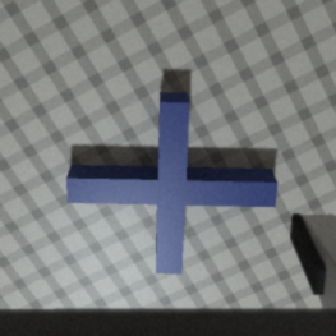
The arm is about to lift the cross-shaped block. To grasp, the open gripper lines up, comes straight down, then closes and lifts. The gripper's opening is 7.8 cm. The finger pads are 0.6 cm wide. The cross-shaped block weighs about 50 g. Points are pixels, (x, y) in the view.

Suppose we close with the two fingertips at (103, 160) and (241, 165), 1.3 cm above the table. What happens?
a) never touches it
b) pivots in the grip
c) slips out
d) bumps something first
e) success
e
